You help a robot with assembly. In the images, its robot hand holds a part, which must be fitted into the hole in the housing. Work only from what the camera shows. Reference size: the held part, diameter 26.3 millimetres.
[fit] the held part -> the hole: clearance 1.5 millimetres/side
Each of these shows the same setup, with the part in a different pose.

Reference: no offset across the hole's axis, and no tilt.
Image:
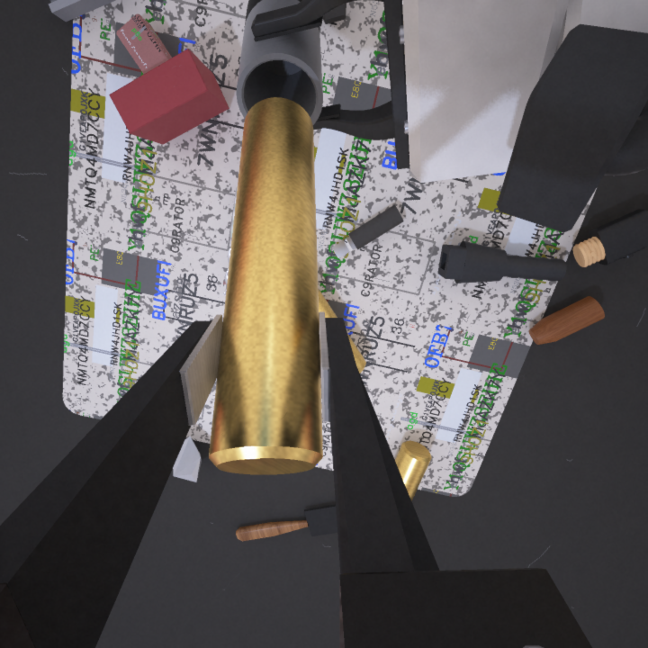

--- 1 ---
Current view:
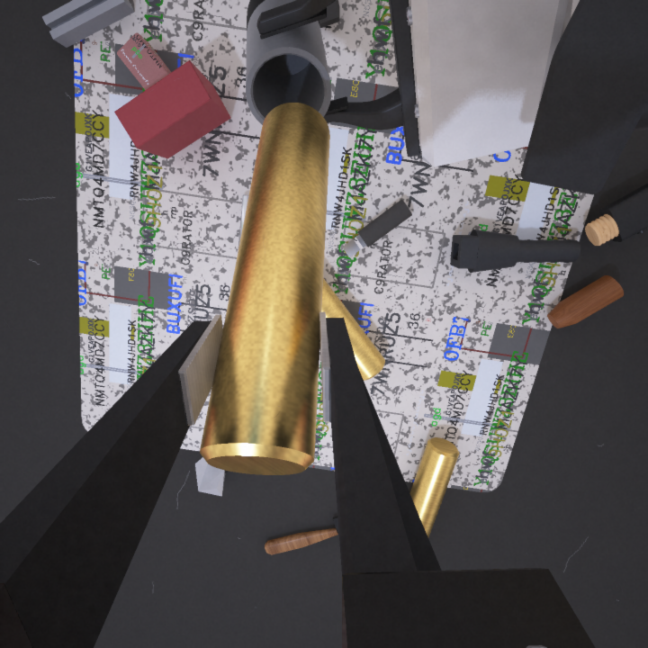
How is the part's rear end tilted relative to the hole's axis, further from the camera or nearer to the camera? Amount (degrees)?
0°
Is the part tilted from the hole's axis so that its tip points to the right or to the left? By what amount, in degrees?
right, 8°
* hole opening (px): x=289, y=94
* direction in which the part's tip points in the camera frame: [0.05, -0.86, 0.50]
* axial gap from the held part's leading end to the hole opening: 21.0 mm

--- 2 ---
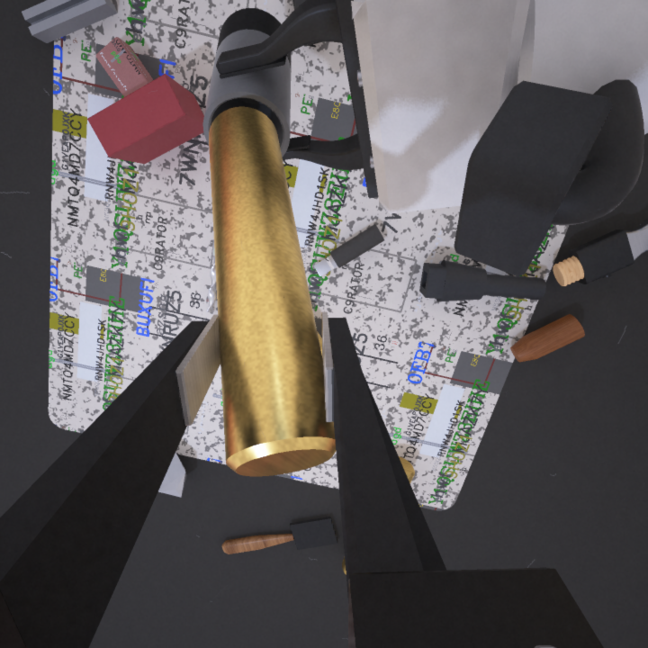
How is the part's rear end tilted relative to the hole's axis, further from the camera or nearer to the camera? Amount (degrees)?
nearer, 4°
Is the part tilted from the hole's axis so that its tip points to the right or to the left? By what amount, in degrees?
left, 8°
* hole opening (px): x=247, y=134
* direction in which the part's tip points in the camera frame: [-0.17, -0.84, 0.51]
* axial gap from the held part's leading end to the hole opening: 8.4 mm

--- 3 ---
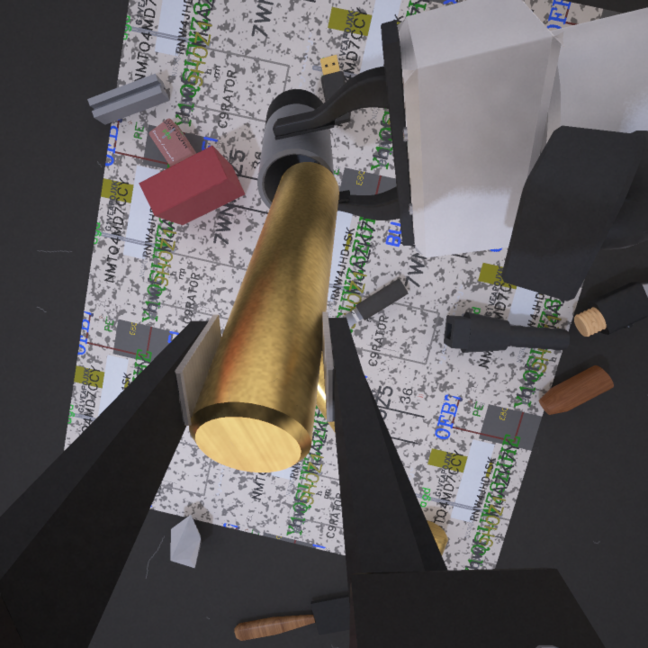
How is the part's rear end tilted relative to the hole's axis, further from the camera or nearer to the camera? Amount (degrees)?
nearer, 7°
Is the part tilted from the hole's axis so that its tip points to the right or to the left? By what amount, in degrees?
right, 7°
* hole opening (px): x=296, y=186
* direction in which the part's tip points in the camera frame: [0.09, -0.68, 0.73]
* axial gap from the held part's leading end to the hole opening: 6.2 mm

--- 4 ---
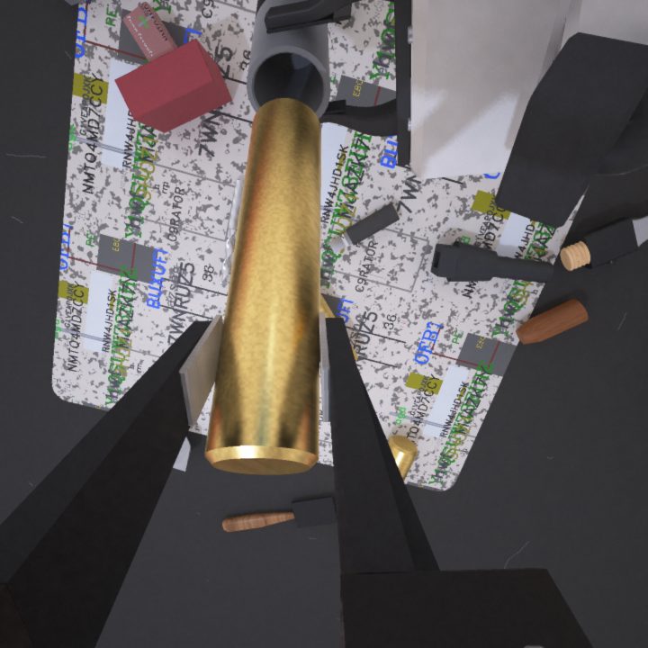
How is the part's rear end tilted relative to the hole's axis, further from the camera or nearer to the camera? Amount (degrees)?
0°
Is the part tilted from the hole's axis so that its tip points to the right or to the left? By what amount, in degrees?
right, 1°
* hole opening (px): x=288, y=91
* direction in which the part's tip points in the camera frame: [0.01, -0.87, 0.49]
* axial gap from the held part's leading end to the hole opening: 25.8 mm

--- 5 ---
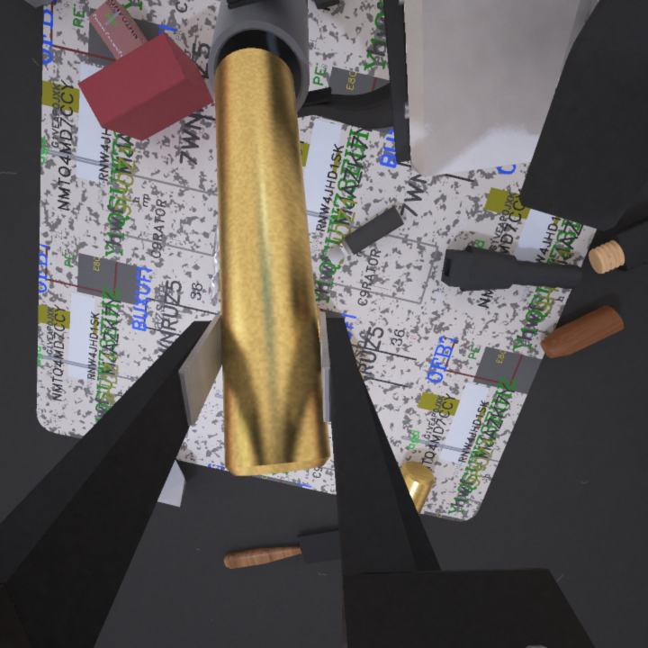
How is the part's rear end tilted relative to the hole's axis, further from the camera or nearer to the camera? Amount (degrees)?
further, 12°
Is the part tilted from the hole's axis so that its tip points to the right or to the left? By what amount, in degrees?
left, 7°
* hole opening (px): x=259, y=79
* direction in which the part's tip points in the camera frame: [-0.09, -0.96, 0.28]
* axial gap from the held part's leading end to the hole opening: 4.9 mm

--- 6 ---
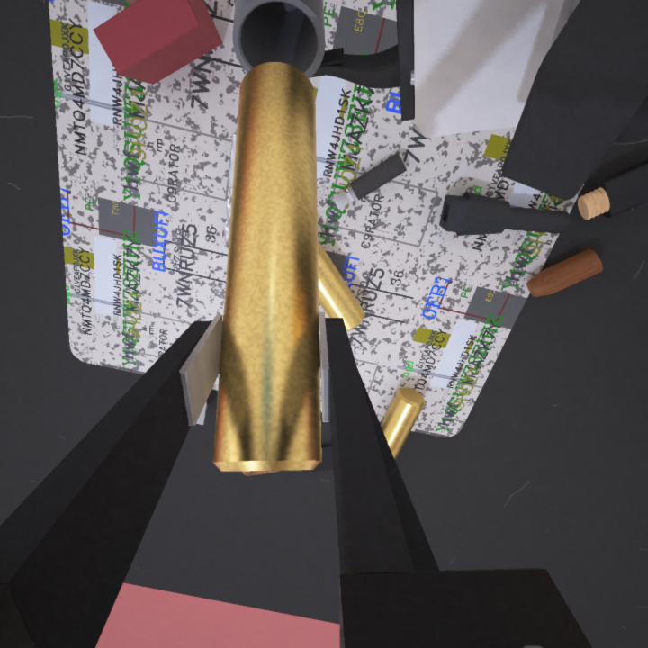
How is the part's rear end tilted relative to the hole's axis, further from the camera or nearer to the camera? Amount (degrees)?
further, 1°
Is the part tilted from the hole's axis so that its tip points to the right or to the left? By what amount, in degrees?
right, 1°
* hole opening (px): x=279, y=45
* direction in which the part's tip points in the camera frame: [-0.01, -0.94, 0.34]
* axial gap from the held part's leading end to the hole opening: 27.8 mm

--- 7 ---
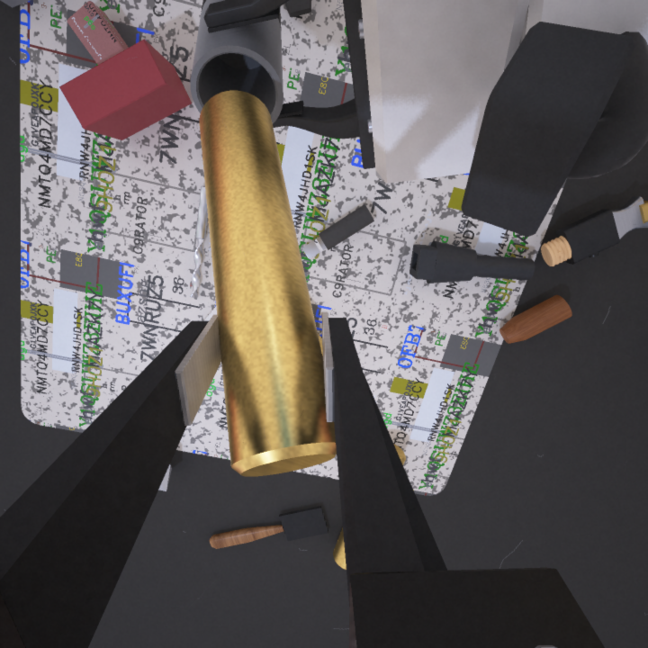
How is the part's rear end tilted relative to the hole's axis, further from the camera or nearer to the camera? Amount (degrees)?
0°
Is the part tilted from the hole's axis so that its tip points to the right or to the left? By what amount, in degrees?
left, 8°
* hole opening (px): x=237, y=95
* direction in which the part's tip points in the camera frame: [-0.19, -0.88, 0.44]
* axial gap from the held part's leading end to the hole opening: 13.2 mm
